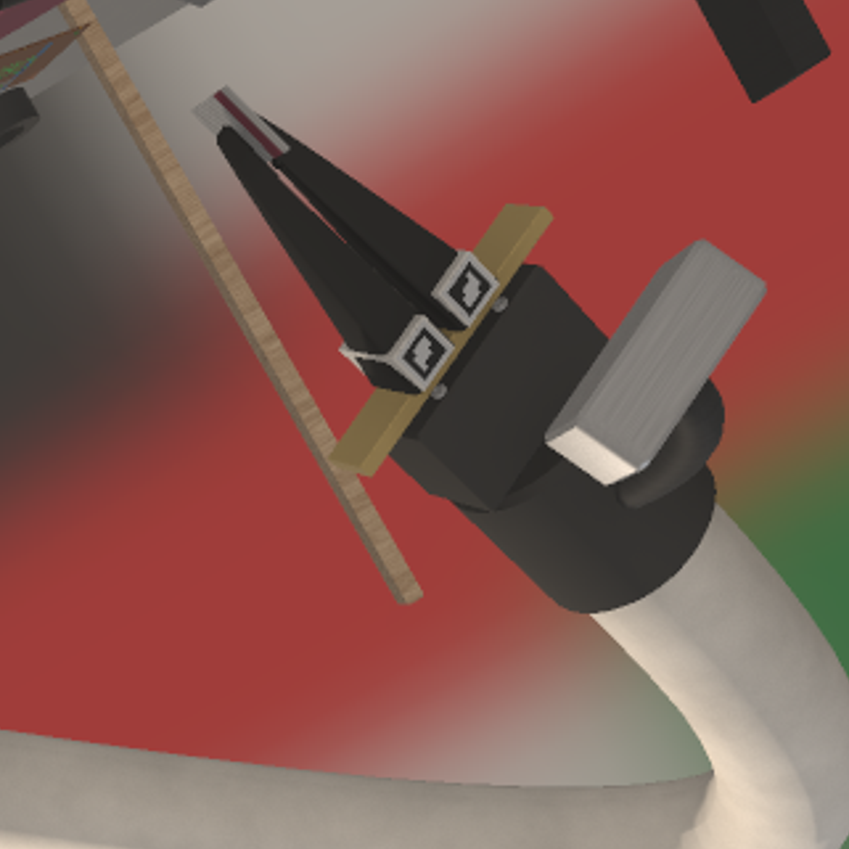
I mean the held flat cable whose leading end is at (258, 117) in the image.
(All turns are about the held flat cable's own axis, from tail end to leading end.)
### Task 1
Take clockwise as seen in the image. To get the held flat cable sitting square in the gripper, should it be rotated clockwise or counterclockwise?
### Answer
Counterclockwise

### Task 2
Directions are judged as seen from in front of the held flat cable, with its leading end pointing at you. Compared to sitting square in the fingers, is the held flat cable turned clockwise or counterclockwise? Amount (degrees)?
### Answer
6° clockwise

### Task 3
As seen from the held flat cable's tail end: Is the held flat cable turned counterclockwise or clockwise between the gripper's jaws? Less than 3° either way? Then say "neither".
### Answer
Counterclockwise
